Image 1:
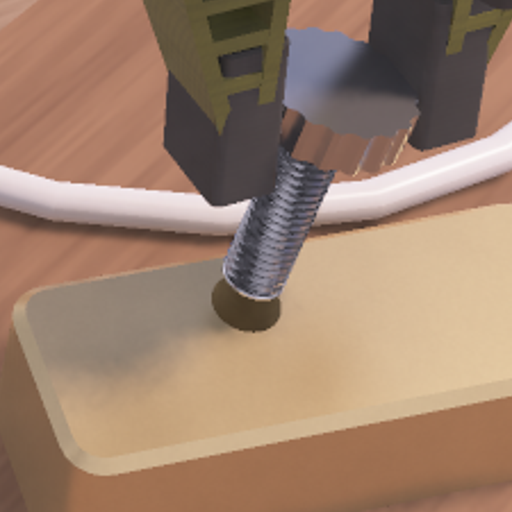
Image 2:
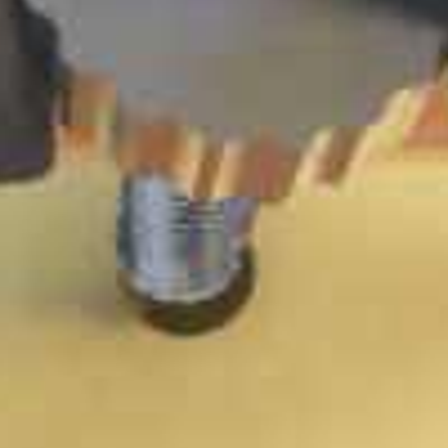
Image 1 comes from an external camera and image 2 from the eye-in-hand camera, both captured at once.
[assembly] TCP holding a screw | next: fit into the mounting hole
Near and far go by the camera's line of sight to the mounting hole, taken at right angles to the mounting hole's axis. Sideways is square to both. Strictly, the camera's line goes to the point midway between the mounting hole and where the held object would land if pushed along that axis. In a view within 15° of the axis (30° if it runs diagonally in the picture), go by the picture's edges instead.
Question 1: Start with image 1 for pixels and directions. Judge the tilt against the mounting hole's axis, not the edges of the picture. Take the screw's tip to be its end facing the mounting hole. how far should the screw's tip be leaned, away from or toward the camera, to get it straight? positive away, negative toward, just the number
+11°
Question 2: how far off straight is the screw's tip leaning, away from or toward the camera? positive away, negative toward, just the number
-11°
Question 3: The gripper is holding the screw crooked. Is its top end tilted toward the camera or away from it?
away
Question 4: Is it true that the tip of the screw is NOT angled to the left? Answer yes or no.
no
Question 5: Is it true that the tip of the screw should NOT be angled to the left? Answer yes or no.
yes
